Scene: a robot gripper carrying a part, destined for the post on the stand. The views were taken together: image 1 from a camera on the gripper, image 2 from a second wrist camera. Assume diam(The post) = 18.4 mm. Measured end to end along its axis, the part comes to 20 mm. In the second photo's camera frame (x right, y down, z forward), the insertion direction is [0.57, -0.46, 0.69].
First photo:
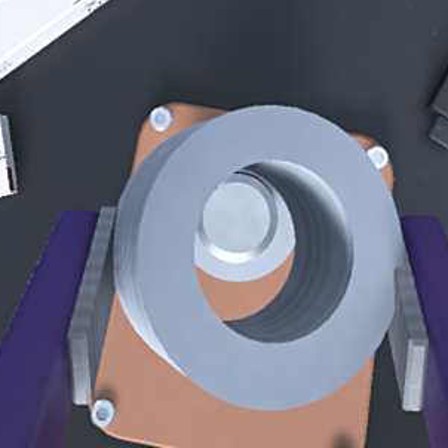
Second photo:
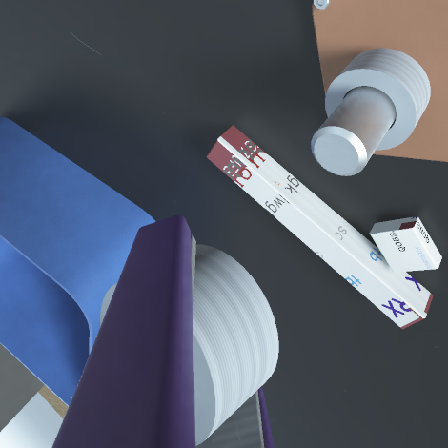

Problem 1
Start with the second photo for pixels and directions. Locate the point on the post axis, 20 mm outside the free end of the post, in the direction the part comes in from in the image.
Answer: (309, 190)
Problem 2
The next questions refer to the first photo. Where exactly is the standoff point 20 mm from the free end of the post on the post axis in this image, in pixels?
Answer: (234, 222)
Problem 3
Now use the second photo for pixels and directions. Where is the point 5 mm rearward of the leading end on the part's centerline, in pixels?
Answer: (202, 326)
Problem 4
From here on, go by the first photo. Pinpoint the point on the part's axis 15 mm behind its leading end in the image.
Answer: (263, 246)
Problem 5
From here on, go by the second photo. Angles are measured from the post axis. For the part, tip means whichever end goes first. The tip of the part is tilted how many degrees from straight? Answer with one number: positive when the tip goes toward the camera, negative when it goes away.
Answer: -11.2°
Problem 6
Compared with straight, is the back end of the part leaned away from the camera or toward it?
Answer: Toward the camera
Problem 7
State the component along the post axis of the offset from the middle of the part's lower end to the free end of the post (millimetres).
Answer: 69 mm
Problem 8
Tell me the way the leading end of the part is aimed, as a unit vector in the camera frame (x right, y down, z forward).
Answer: [0.67, -0.17, 0.72]
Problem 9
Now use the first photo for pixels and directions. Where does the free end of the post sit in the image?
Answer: (236, 217)
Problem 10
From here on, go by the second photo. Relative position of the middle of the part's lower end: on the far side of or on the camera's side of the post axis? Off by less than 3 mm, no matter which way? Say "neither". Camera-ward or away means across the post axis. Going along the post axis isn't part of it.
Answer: neither
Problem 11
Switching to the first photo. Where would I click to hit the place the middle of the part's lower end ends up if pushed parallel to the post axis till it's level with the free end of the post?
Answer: (236, 217)
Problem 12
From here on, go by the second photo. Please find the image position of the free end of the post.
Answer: (335, 154)
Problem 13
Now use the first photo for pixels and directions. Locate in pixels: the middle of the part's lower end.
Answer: (228, 241)
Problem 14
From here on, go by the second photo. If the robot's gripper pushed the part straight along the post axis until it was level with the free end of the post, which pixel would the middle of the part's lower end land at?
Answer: (335, 154)
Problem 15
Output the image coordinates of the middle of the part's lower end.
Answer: (217, 315)
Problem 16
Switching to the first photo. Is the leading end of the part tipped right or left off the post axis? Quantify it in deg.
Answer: Left, 17.7 deg
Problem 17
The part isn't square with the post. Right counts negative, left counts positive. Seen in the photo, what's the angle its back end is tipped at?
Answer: -17.7°
